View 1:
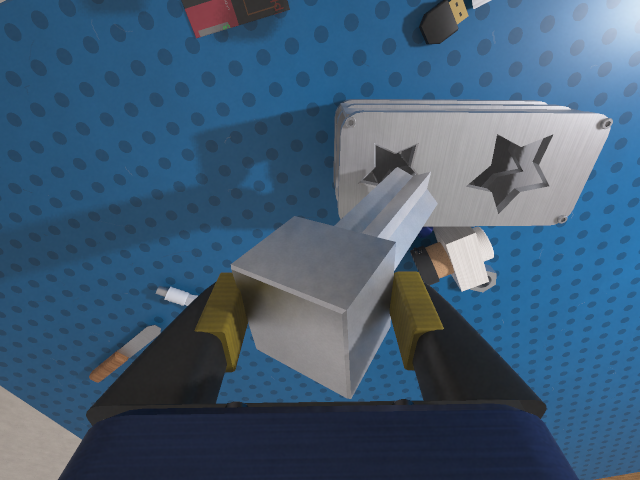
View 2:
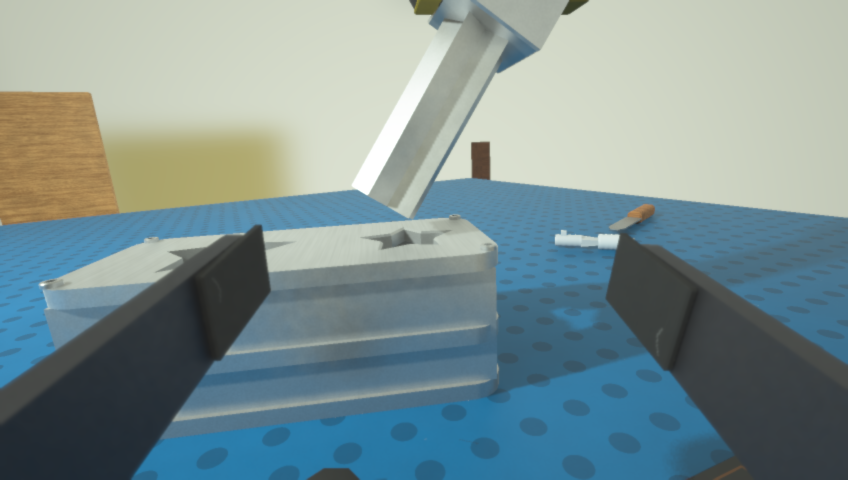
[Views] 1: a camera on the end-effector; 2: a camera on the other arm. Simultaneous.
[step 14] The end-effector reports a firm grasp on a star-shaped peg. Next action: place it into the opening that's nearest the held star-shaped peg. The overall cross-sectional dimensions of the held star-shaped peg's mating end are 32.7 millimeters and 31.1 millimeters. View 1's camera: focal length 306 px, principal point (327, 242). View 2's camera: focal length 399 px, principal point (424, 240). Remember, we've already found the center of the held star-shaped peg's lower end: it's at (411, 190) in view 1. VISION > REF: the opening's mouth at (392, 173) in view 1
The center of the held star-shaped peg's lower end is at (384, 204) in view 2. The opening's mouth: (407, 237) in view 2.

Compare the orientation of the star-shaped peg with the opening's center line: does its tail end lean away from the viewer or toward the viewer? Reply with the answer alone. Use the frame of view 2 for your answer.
away

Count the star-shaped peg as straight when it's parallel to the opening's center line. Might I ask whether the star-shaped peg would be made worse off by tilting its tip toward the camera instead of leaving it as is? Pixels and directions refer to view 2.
Yes

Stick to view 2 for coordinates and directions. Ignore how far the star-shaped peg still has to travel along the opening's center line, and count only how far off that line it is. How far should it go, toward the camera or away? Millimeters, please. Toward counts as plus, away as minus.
+5.7 mm

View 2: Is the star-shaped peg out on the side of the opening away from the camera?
Yes

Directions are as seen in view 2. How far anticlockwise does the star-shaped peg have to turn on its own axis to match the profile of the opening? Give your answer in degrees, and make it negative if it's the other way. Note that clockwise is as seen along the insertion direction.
-4

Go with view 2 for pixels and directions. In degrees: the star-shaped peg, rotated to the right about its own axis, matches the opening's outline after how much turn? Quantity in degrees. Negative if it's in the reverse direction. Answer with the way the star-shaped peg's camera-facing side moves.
-4

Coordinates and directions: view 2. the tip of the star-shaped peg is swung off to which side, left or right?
left
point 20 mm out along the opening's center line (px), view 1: (400, 184)
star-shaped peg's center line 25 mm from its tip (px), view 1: (396, 208)
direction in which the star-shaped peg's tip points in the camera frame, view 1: [0.52, -0.51, 0.69]
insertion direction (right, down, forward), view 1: [-0.04, -0.52, 0.85]
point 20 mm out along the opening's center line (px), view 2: (404, 193)
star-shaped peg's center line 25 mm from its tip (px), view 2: (411, 155)
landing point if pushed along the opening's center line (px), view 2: (386, 235)
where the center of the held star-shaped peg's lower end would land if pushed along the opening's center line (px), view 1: (405, 182)

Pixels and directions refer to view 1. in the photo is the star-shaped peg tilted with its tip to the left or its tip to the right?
right
